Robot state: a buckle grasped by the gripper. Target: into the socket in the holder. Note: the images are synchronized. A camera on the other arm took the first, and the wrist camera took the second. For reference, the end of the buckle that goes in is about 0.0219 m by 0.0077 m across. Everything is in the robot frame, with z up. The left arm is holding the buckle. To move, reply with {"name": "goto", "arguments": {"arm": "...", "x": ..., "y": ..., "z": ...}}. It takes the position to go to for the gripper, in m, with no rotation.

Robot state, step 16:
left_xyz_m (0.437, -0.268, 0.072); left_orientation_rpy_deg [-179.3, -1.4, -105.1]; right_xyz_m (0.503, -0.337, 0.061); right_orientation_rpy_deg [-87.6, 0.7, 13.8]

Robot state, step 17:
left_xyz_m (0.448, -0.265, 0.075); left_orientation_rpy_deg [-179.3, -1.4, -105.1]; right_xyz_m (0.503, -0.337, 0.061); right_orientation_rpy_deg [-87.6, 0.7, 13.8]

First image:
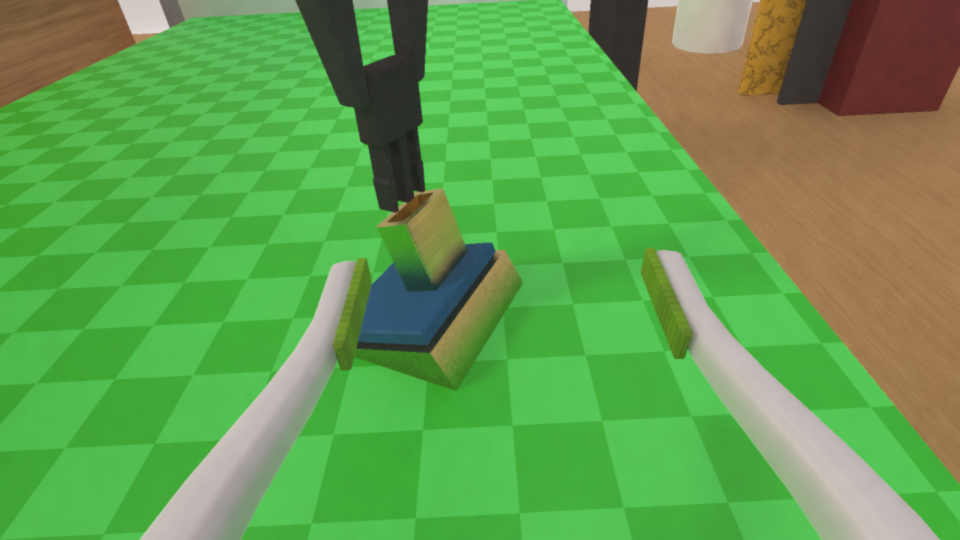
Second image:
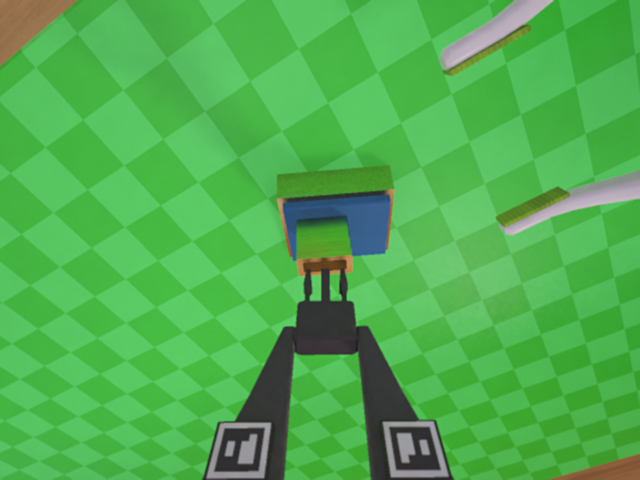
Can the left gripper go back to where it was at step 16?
{"name": "goto", "arguments": {"arm": "left", "x": 0.437, "y": -0.268, "z": 0.072}}
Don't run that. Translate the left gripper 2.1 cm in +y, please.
{"name": "goto", "arguments": {"arm": "left", "x": 0.448, "y": -0.244, "z": 0.075}}
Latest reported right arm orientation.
[-87.6, 0.7, 13.8]
